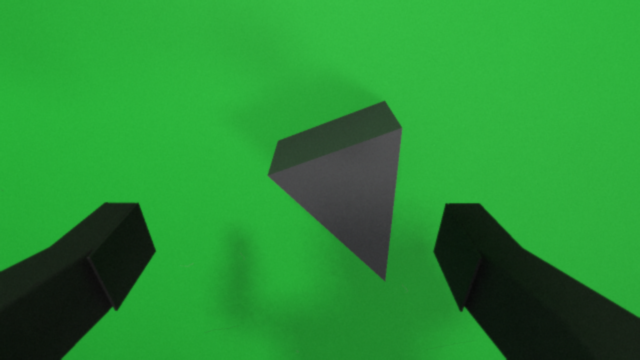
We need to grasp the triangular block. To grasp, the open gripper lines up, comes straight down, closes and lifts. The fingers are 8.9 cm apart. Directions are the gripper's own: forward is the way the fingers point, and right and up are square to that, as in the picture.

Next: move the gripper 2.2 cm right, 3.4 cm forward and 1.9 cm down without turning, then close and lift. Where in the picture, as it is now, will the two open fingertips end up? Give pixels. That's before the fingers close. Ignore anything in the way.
(248, 211) and (453, 211)

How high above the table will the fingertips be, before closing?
4.3 cm

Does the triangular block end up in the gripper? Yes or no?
No

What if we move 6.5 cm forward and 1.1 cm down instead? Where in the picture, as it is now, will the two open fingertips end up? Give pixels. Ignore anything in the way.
(216, 163) and (391, 163)

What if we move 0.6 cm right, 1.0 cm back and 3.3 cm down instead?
(179, 325) and (447, 326)

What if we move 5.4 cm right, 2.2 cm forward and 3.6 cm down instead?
(323, 260) and (531, 261)

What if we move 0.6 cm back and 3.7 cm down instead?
(169, 321) and (423, 322)

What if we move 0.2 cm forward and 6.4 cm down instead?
(194, 344) and (407, 344)

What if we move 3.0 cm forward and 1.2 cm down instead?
(191, 204) and (408, 204)

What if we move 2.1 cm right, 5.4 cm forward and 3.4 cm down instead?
(259, 212) and (432, 212)
